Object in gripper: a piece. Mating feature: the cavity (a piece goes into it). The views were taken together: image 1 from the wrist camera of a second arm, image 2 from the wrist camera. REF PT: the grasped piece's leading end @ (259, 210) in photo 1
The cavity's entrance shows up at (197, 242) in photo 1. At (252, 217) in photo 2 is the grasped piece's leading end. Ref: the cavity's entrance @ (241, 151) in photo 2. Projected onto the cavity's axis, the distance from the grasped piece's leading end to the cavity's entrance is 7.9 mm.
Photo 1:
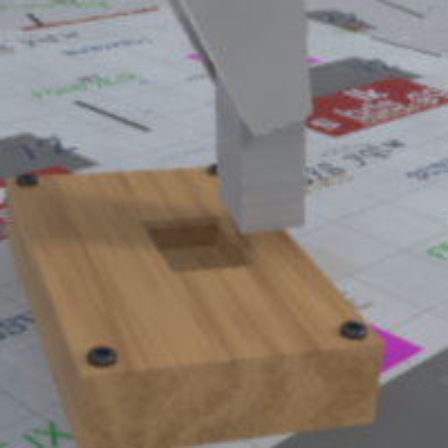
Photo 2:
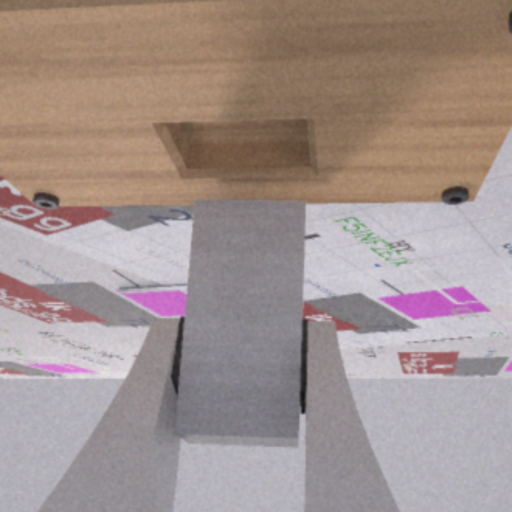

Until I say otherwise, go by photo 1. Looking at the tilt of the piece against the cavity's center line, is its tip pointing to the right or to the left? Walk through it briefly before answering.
Tip at (259, 210)
20 mm back along its center line: (259, 140)
If it were straight, that would be at (265, 139)
The difference has a component of 6.1 px to the left
At about 3.84 px/mm, that's 6.1 / 3.84 = 1.6 mm
Its tail end leans asin(1.6 / 20) = 5° that way, so its tip points to the right
So: right
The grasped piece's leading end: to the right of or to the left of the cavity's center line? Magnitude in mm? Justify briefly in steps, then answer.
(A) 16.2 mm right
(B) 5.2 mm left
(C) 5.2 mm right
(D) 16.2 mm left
Tip at (259, 210), cavity at (197, 242)
Gap along the axis ≈ 7.9 mm
Pushed straight in, it lands at (257, 237)
Its miss has a component of 60.0 px to the right
Scale that way ≈ 3.71 px/mm
Offset = 60.0 / 3.71 = 16.2 mm
So: A
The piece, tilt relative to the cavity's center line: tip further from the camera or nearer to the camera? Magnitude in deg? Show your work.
Tip at (259, 210)
20 mm back along its center line: (259, 140)
If it were straight, that would be at (265, 139)
The difference has a component of 0.6 px nearer to the camera
At about 1.25 px/mm, that's 0.6 / 1.25 = 0.5 mm
Its tail end leans asin(0.5 / 20) = 1° that way, so its tip points further from the camera
So: further, 1°
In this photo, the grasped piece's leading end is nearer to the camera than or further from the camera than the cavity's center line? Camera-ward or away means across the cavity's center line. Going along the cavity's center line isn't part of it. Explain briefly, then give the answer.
Photo 1: tip at (259, 210), cavity at (197, 242)
Photo 2: tip at (252, 217), cavity at (241, 151)
Let g be the gap along the axis, d the offset away from photo 1's camera, and s the offset to the right in photo 1
s ≈ 16.2 mm
In photo 1 it looks 9.5 mm out along the axis: 0.91 g + 0.41 d - 0.01 s = 9.5
In photo 2 it looks 3.7 mm across the axis (right is positive): 0.99 d - 0.15 s = 3.7
Solving: g = 7.8 mm, d = 6.2 mm
So: further
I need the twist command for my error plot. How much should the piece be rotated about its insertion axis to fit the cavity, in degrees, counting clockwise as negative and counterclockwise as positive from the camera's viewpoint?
3°
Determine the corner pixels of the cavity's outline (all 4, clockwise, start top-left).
(146, 223), (217, 218), (251, 263), (174, 269)
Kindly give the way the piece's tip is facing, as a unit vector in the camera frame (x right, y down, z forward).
[0.02, 0.88, 0.48]
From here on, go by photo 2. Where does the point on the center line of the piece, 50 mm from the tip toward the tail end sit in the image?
(241, 420)
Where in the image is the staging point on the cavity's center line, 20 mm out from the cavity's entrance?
(236, 238)
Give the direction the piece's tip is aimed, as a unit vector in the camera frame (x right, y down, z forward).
[0.04, -0.96, 0.26]
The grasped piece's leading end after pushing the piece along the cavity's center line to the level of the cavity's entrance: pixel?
(254, 188)
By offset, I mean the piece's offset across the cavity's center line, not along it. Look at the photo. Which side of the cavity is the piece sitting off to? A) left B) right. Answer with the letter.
B
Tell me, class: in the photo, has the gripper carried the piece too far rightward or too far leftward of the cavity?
It has carried it too far rightward.
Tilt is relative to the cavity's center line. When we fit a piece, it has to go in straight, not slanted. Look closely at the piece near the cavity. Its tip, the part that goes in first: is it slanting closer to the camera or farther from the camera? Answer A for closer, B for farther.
B
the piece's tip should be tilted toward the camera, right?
yes
